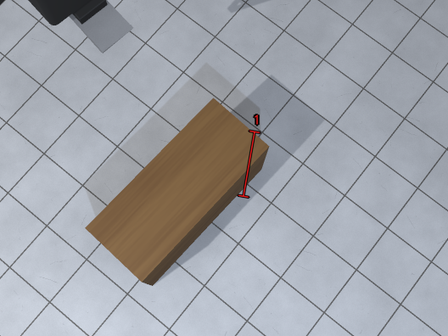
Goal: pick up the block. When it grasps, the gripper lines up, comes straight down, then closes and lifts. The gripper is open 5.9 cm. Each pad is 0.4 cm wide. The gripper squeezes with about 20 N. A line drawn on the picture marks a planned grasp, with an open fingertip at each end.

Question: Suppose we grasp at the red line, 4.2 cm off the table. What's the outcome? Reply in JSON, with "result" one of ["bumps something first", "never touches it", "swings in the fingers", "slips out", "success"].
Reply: {"result": "slips out"}
